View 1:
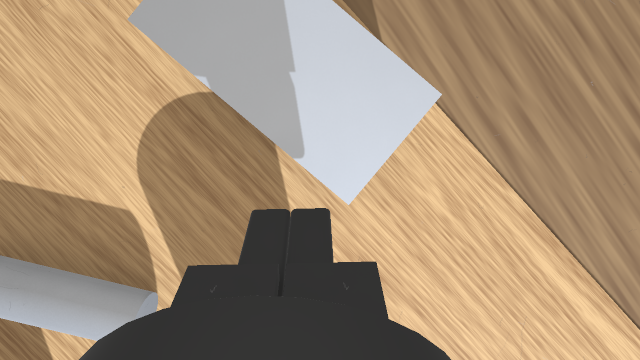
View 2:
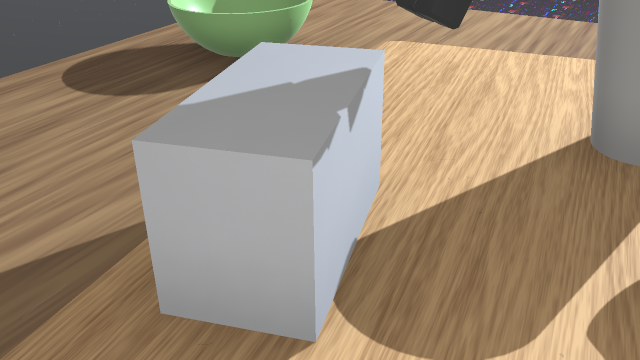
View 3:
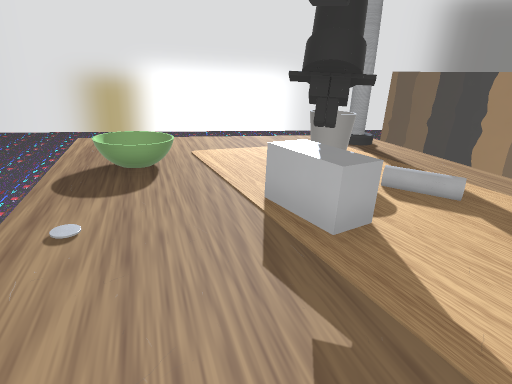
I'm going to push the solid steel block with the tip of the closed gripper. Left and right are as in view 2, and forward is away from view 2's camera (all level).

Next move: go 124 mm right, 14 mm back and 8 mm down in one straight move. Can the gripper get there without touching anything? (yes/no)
yes
